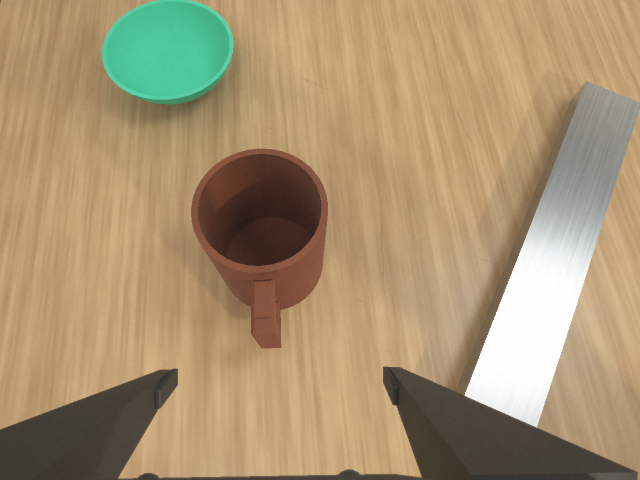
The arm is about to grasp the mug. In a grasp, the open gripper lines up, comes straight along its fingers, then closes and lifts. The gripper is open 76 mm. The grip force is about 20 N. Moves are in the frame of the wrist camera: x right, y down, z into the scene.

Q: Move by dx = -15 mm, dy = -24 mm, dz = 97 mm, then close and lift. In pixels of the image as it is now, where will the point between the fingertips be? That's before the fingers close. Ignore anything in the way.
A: [270, 285]

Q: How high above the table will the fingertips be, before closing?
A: 45 mm

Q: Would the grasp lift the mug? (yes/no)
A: yes

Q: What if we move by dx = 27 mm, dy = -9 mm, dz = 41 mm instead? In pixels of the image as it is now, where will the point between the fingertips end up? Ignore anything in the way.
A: [347, 329]
